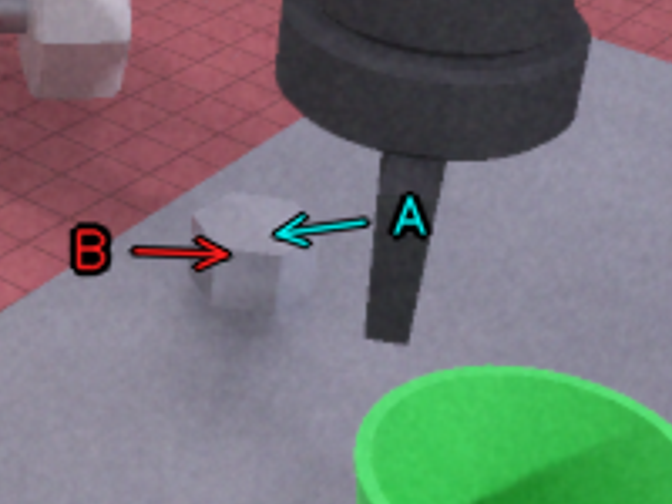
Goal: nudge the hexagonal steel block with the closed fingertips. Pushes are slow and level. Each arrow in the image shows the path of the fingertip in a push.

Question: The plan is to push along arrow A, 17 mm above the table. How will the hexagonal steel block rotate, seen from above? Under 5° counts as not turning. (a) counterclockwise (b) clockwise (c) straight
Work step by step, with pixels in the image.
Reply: The push goes from [364, 222] to [278, 234].
In the image, it goes mostly left.
The center of mass is at [252, 252]. Projected to the push's height, it's at [254, 237].
The push's line passes through the center of mass.
Pushing left, through the center of mass, slides it with almost no turn.
Answer: c
